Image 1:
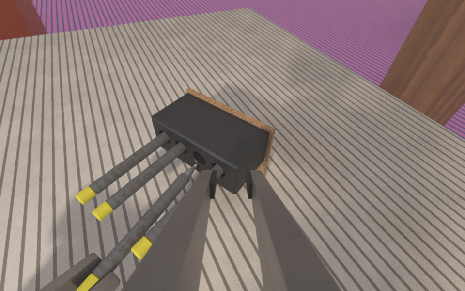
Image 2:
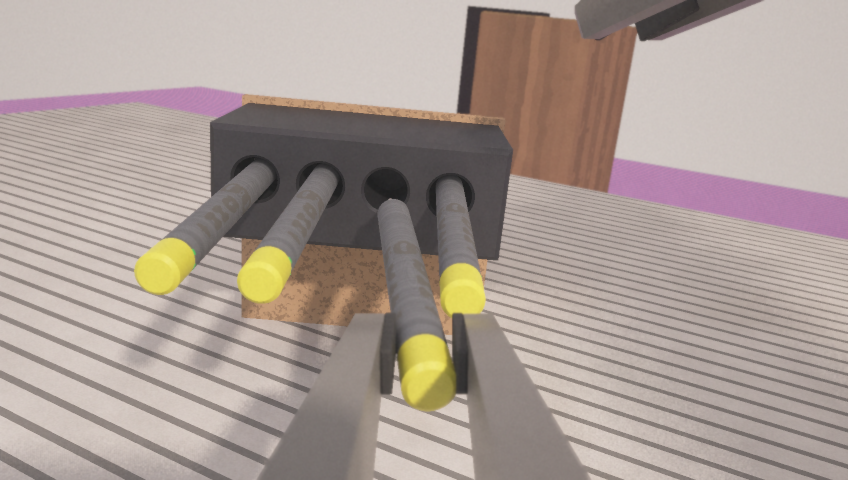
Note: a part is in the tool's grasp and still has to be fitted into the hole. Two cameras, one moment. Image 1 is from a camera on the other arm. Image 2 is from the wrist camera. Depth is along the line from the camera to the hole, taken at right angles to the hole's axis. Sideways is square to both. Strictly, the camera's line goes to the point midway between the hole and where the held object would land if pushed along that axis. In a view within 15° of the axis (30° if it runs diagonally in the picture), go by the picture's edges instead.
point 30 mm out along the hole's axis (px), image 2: (379, 216)
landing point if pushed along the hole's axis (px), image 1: (200, 160)

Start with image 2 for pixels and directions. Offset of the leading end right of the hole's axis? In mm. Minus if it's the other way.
2
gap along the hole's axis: 5 mm
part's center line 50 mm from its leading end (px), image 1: (159, 207)
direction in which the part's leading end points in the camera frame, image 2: [-0.11, -0.33, 0.94]
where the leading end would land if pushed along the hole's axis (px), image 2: (391, 196)
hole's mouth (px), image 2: (385, 191)
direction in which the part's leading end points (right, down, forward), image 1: [0.49, -0.62, 0.61]
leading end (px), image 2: (390, 199)
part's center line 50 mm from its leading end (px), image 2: (401, 251)

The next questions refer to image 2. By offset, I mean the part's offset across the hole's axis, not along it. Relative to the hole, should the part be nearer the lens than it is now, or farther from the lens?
Nearer

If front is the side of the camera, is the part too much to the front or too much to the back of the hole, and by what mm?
Too much to the back, 1 mm.
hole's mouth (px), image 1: (198, 158)

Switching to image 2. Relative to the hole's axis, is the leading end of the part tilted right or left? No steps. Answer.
left
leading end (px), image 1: (196, 164)
